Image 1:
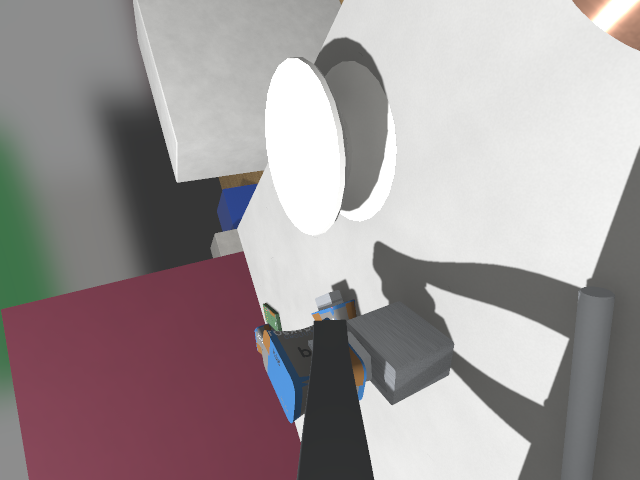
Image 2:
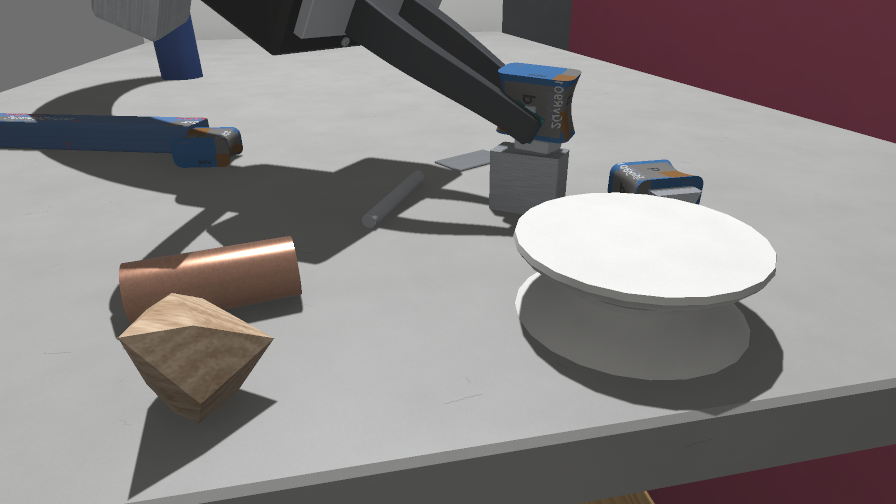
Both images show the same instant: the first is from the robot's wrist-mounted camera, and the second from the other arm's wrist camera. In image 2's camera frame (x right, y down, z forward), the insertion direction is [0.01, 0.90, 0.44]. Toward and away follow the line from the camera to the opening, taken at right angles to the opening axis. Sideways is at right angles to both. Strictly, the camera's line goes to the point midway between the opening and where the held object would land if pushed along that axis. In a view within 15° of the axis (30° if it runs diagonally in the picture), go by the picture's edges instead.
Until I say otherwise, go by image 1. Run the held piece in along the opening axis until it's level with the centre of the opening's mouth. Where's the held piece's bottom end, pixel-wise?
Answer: (363, 349)
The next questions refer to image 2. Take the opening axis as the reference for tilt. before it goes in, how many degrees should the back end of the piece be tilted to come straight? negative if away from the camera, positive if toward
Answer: -8°
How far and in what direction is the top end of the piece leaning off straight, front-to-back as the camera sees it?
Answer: 8° toward the camera
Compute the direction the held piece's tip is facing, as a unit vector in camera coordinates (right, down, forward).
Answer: [0.02, 0.83, 0.56]
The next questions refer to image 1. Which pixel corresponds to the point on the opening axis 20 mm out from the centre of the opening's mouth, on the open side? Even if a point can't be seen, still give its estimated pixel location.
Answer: (329, 377)
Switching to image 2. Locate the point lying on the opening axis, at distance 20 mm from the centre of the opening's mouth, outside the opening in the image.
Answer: (531, 111)
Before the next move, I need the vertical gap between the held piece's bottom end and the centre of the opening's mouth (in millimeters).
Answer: 2 mm
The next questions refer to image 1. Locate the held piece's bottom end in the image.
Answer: (358, 351)
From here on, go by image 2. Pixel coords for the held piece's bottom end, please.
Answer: (534, 147)
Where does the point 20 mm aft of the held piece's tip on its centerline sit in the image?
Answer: (536, 110)
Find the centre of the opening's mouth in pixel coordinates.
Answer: (529, 149)
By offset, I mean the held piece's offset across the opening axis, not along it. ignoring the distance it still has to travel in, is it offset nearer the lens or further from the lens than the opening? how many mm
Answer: nearer the lens, 4 mm
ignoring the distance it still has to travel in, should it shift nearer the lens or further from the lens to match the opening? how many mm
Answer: further from the lens, 4 mm
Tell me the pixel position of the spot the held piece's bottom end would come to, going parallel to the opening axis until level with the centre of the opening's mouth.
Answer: (533, 152)
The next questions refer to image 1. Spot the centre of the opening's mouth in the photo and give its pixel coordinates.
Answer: (367, 360)
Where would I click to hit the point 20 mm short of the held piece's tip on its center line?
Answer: (319, 361)
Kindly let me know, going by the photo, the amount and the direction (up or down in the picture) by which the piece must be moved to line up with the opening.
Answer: Down, 5 mm
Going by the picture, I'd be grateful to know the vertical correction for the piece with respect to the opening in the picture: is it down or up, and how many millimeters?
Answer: Down, 5 mm
